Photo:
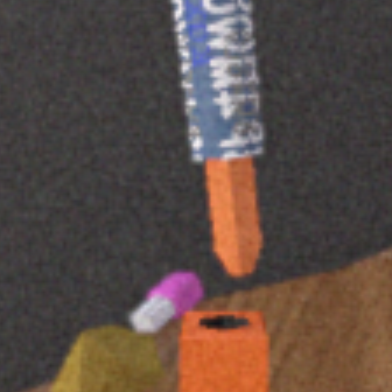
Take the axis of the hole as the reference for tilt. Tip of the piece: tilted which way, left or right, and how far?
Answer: 6° to the right

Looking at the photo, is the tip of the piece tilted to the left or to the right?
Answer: To the right.

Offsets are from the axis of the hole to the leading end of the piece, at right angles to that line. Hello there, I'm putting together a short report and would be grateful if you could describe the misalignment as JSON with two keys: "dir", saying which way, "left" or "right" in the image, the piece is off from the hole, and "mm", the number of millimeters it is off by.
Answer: {"dir": "right", "mm": 1.9}

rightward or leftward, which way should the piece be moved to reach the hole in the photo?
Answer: leftward
